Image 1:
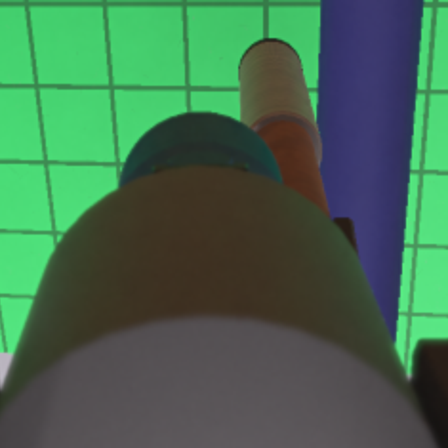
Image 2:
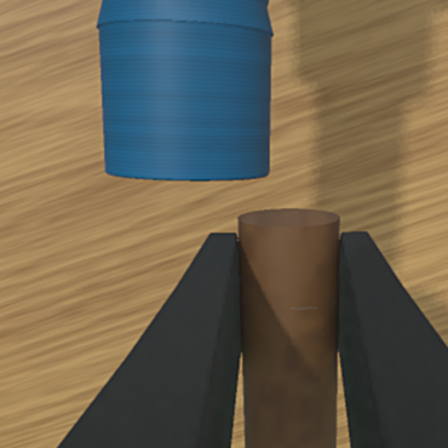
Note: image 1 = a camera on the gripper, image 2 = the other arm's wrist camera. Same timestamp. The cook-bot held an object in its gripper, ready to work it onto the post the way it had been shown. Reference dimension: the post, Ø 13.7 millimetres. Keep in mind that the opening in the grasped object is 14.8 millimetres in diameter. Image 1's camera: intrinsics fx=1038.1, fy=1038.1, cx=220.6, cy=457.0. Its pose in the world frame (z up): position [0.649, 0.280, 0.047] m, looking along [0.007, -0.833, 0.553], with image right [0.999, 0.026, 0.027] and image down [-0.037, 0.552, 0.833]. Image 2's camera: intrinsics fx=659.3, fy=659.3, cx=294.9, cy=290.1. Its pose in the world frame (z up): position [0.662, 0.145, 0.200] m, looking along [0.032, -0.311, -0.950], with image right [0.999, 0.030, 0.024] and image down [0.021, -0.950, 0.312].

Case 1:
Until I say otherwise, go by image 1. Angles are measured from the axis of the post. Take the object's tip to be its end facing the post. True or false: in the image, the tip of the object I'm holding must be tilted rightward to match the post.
True
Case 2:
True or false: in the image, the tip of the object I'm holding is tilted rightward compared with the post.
False
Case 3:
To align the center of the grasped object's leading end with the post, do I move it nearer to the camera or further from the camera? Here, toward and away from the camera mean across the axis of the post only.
Further
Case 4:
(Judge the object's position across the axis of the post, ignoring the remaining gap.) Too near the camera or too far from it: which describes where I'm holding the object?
Too near the camera.
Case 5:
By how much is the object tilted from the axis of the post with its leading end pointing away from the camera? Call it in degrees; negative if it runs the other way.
2
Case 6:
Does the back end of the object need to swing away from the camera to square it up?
Yes
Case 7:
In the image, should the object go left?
No
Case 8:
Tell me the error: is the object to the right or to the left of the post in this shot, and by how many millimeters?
To the left, 14.4 millimeters
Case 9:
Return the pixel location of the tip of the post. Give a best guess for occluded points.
(298, 268)
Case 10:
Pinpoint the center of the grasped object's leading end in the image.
(201, 195)
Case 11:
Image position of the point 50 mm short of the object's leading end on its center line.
(204, 327)
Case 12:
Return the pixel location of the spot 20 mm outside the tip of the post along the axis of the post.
(305, 321)
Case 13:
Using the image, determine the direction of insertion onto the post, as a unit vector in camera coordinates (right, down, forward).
[0.01, -0.53, 0.85]
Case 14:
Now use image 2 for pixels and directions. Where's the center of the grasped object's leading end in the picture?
(188, 173)
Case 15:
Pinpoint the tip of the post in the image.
(288, 217)
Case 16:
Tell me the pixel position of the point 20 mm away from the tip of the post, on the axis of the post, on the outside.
(287, 58)
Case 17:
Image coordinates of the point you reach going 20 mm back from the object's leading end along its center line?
(186, 32)
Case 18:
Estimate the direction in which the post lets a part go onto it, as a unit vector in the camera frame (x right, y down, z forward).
[0.01, 0.96, 0.29]
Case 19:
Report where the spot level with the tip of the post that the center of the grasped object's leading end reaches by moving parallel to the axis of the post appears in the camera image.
(190, 201)
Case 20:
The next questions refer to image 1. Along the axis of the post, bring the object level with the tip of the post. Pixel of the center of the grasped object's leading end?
(201, 186)
